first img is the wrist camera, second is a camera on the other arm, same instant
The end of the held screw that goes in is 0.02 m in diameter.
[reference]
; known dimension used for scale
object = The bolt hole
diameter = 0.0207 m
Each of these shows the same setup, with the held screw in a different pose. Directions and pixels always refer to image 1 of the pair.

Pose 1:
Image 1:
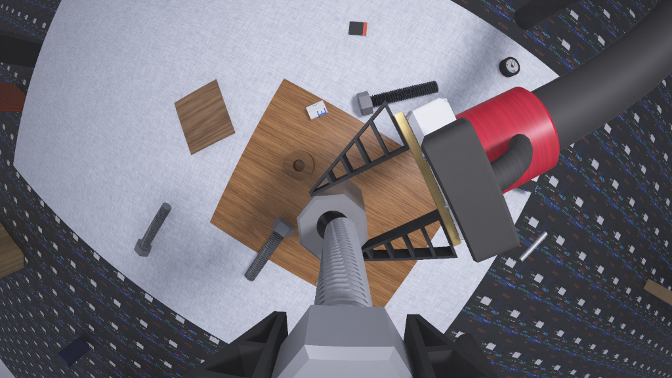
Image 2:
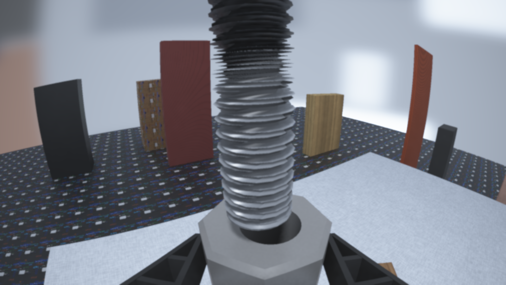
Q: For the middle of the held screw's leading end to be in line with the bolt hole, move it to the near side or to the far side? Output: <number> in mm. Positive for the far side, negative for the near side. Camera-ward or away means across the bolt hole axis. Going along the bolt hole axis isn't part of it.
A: -0.5
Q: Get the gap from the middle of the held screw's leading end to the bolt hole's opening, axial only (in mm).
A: 8.3 mm

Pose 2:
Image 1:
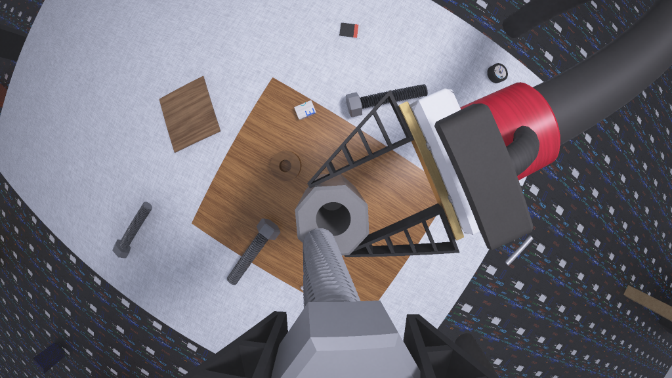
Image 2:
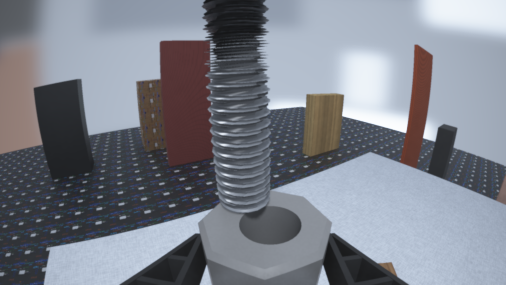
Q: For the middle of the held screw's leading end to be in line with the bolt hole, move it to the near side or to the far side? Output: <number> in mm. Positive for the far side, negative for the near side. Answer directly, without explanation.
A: -15.1
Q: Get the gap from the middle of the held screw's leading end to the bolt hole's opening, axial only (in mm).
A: 1.0 mm
